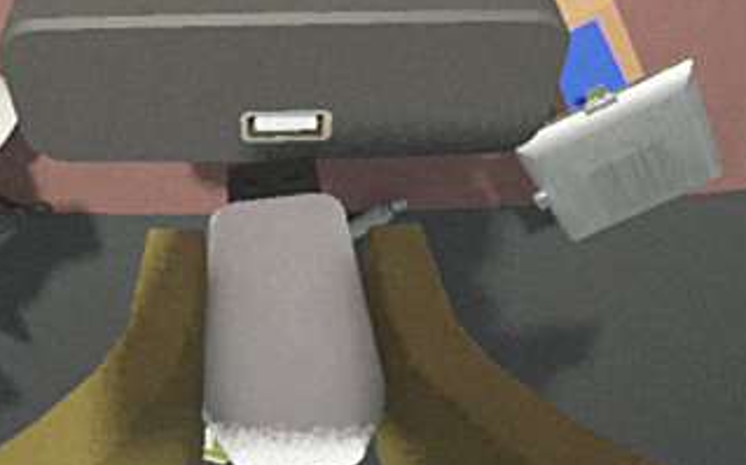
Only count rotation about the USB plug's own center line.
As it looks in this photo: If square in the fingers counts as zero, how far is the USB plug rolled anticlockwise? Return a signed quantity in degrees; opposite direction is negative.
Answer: 6
